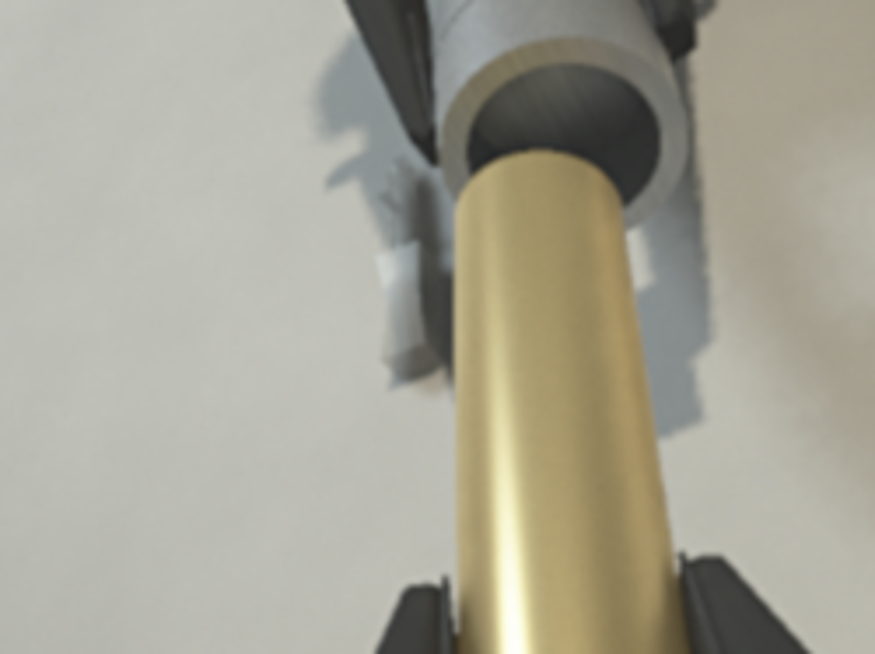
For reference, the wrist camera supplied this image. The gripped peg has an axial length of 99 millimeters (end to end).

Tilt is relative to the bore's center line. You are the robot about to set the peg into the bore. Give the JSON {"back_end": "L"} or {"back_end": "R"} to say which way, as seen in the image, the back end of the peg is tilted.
{"back_end": "L"}
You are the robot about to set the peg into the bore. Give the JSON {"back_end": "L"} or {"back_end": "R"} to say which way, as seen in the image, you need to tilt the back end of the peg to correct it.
{"back_end": "R"}
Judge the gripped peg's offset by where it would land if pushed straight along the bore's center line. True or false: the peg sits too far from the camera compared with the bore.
True
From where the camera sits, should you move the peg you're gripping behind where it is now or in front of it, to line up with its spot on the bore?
In front
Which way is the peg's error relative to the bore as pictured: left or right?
Left
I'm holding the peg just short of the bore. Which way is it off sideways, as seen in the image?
Left.
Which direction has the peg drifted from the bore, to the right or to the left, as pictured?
It has drifted to the left.
